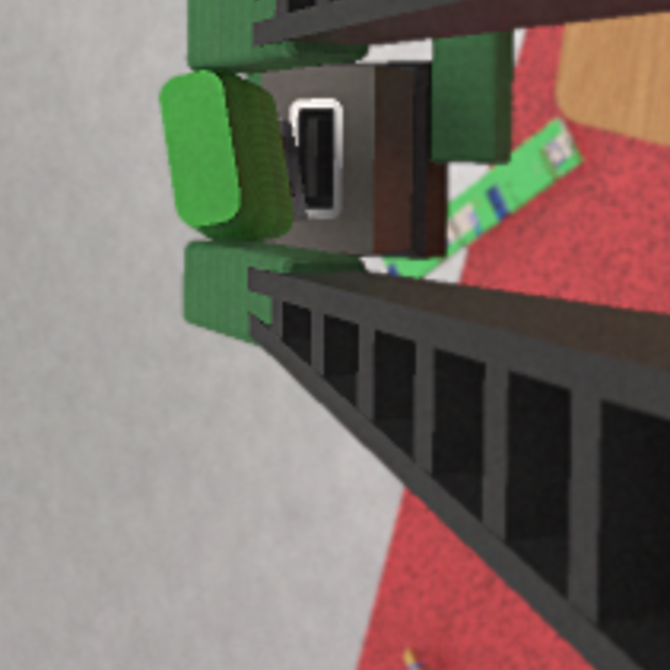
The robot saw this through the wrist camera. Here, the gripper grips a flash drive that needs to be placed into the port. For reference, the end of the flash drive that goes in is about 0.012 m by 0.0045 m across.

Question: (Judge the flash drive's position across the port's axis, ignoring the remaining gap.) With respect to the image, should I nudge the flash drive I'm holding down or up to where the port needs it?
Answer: up
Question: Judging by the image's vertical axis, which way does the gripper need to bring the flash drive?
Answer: Up
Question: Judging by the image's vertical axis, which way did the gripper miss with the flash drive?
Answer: Down
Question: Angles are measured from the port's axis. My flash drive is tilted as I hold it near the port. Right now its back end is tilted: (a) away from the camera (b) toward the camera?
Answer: b
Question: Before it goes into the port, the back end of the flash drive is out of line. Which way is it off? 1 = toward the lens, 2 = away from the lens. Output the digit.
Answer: 1
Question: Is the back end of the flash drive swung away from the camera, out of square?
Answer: No
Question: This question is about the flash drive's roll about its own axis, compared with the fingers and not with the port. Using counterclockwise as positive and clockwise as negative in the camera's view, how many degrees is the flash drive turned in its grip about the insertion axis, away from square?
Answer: +12°
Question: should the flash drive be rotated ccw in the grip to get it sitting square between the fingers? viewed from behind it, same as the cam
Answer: no
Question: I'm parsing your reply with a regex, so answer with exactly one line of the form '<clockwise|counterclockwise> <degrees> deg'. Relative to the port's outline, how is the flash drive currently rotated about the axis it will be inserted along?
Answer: counterclockwise 12 deg
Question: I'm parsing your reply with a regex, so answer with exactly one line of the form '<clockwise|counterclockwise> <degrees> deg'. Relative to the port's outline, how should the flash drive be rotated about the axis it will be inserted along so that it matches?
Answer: clockwise 12 deg
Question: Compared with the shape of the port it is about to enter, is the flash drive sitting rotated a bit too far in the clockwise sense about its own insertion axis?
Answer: No
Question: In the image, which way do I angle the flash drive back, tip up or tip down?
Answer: Tip up
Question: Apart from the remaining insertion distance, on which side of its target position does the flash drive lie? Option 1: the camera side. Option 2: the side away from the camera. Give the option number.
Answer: 2
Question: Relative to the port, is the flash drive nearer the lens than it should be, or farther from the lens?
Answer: Farther
